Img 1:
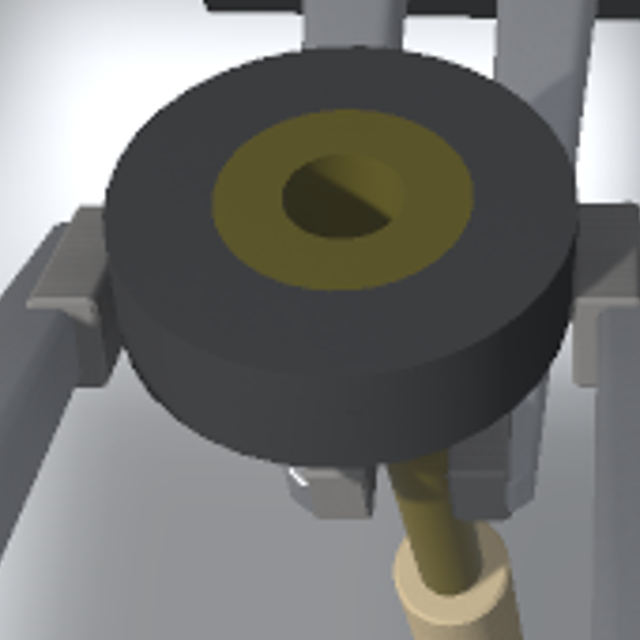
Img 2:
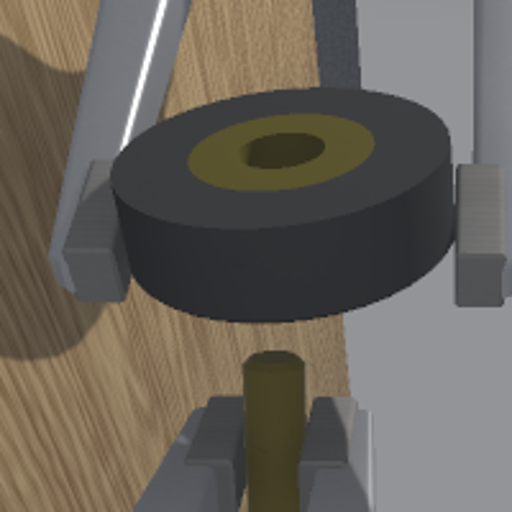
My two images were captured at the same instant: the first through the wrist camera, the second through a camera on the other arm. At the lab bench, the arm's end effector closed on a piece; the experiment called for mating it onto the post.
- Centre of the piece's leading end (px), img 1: (348, 293)
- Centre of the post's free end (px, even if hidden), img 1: (401, 375)
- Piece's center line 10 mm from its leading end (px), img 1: (344, 220)
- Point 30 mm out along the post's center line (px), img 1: (366, 243)
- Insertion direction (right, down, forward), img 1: [0.03, 0.52, 0.85]
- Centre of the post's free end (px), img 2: (273, 356)
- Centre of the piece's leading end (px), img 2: (294, 241)
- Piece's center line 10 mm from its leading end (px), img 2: (284, 173)
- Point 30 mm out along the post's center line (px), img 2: (267, 139)
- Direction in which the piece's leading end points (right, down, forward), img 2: [0.07, 0.84, 0.54]
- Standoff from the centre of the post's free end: 17 mm
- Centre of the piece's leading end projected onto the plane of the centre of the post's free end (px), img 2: (297, 360)
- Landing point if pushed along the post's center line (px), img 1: (368, 362)
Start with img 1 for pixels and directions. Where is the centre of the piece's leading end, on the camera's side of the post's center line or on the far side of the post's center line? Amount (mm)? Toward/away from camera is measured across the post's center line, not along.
Far side, 3 mm
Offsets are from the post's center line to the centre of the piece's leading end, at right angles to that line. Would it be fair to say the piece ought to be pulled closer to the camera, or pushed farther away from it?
pulled
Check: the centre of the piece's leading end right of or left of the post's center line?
Left
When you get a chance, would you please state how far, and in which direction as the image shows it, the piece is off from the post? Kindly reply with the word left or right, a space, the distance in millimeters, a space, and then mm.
left 3 mm
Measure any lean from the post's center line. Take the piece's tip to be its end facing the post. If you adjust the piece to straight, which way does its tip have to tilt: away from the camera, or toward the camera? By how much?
Away from the camera, 15 degrees
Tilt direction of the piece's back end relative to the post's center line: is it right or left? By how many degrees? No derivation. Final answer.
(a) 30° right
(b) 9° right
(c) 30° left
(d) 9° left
b
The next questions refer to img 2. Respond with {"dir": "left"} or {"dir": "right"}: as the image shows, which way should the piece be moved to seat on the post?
{"dir": "left"}
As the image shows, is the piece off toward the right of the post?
Yes
